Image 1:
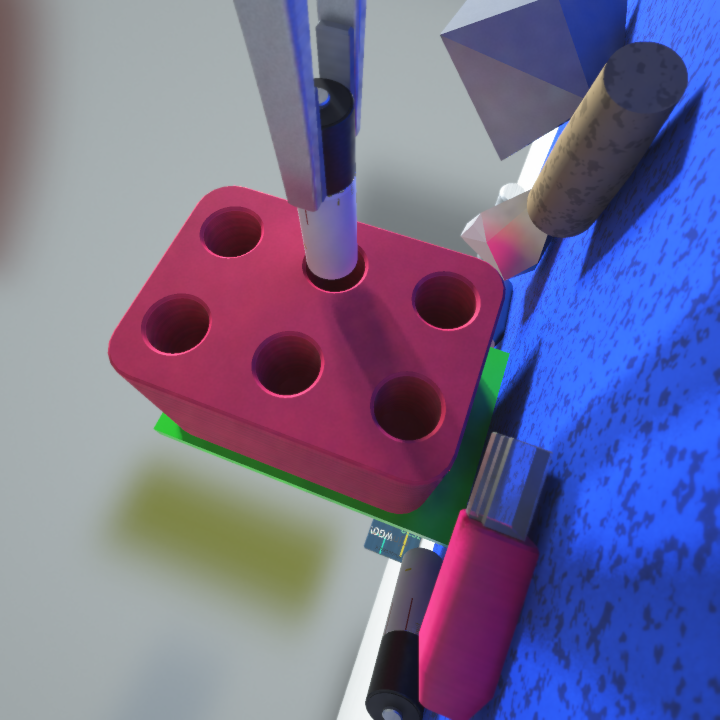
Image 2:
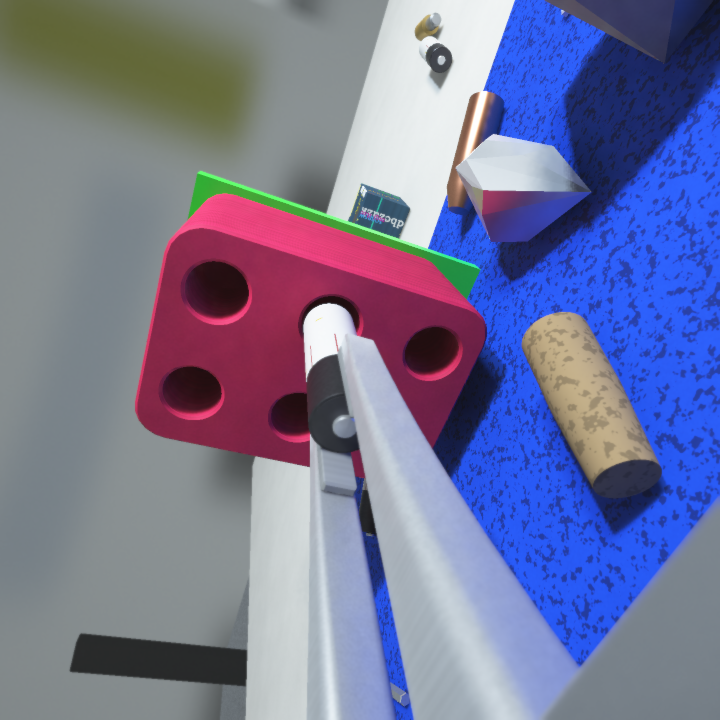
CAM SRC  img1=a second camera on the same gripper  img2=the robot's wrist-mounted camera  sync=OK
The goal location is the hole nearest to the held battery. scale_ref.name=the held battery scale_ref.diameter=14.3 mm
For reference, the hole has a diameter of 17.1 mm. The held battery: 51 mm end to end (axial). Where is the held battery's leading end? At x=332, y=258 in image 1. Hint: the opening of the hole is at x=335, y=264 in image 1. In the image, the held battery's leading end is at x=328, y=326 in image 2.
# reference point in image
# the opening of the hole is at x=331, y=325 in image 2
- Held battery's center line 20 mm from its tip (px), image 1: x=327, y=210
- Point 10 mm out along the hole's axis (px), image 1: x=333, y=242
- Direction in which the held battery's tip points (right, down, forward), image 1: [0.01, 0.41, 0.91]
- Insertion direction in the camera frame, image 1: [0.00, 0.41, 0.91]
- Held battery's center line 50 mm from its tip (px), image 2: x=345, y=424
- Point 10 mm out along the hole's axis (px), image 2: x=333, y=339
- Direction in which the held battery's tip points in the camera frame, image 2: [-0.12, -0.44, 0.89]
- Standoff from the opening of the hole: 2.2 mm
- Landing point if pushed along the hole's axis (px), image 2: x=328, y=323
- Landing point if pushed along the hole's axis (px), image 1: x=332, y=263
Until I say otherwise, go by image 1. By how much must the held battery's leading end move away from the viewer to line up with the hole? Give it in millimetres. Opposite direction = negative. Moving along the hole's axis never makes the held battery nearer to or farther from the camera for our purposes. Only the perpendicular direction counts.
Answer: -0.5
